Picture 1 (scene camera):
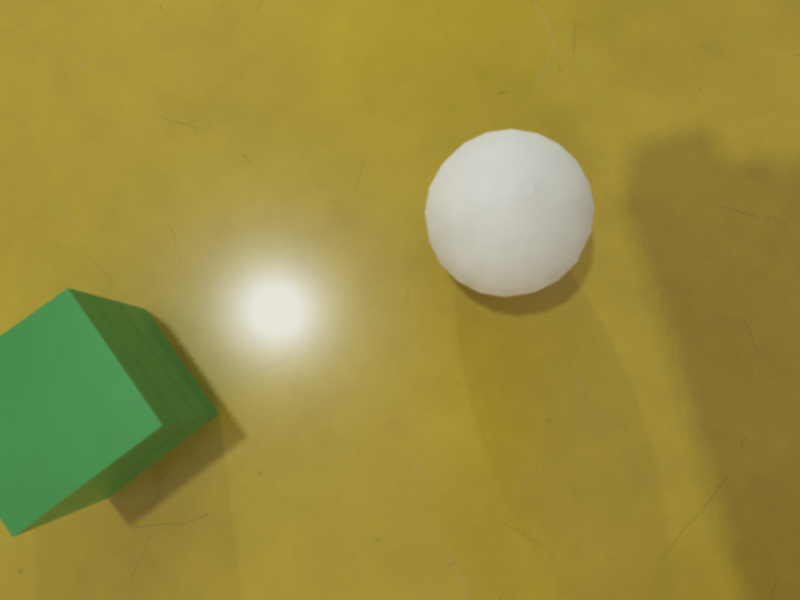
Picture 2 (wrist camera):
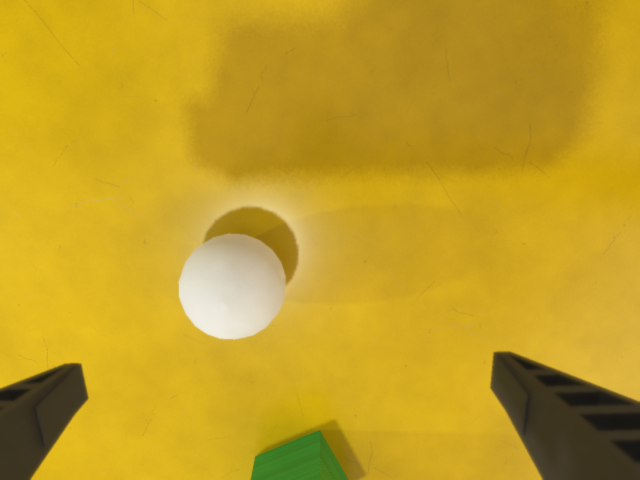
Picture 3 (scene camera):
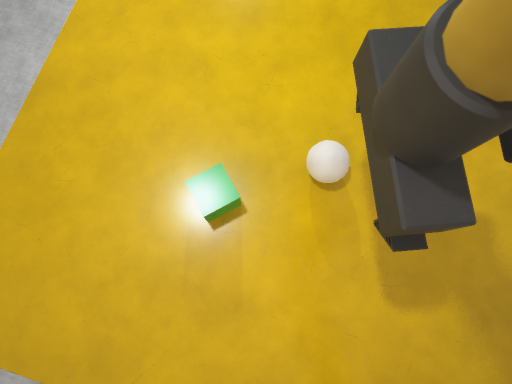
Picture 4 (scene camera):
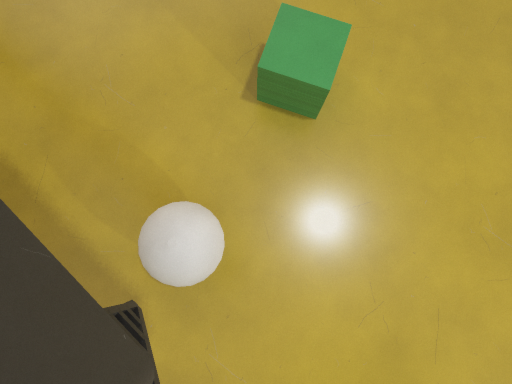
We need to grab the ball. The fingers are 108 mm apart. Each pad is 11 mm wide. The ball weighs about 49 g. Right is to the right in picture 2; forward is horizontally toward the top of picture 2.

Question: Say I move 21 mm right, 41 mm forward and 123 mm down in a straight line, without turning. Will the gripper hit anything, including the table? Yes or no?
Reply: No
